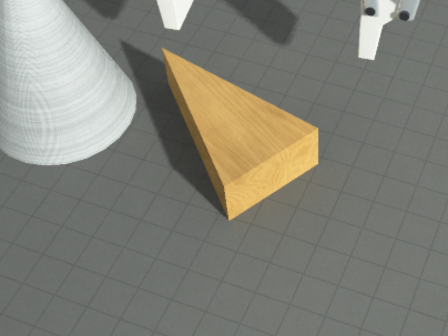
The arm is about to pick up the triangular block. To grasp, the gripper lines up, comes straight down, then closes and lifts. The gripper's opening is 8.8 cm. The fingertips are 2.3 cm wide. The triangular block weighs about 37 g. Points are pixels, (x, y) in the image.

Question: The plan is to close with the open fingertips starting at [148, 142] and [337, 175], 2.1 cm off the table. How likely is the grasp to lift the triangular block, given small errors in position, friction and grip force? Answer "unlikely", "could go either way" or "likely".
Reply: could go either way
